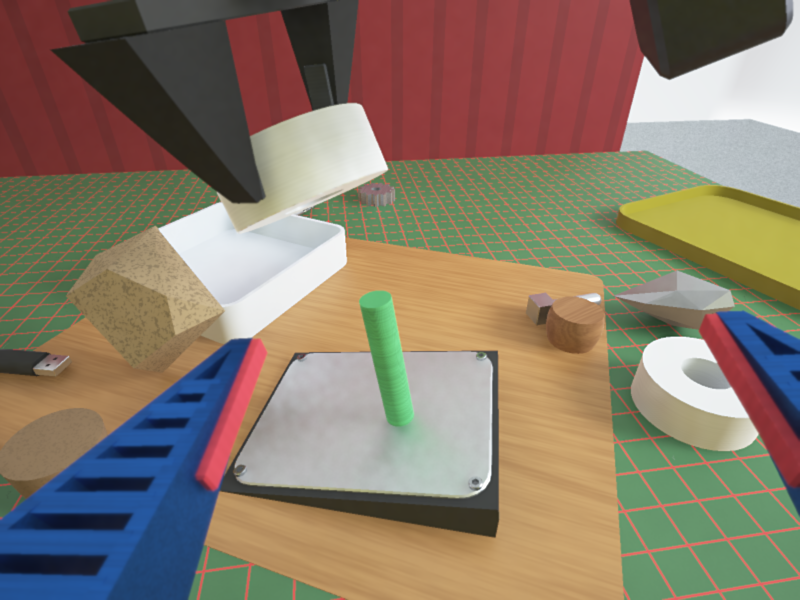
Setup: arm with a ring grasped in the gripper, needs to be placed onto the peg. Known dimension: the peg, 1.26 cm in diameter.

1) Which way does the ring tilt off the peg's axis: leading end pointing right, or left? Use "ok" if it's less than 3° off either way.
right
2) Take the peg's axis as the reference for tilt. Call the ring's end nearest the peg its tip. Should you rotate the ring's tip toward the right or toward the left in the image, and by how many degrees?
Toward the left, 11°
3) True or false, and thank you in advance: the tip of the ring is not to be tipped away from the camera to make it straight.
False
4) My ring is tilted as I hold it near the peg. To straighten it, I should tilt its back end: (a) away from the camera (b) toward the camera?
b
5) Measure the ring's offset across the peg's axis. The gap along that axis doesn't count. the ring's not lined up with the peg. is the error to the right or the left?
to the left
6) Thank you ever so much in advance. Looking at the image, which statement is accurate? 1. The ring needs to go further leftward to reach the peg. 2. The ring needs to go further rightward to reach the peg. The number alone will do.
2
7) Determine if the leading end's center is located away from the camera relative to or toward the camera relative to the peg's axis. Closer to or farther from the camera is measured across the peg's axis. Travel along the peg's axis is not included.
away
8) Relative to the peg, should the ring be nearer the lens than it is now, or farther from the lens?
Nearer
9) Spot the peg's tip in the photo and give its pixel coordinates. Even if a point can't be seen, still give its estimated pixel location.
(375, 298)
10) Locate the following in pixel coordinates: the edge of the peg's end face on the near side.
(377, 307)
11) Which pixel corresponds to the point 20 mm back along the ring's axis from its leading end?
(288, 146)
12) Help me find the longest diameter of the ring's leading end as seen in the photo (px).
163 px
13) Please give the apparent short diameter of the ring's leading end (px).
8 px
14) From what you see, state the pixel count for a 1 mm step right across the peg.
2.6
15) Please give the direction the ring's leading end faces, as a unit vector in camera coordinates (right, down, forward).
[0.39, 0.90, 0.22]
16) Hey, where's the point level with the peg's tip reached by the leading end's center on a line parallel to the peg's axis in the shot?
(339, 297)
